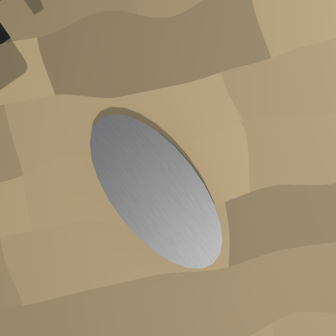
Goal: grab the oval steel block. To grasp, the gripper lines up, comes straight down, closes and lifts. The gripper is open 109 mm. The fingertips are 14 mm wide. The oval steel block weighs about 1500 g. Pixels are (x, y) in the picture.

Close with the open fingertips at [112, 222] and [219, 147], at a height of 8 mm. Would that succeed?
Yes.
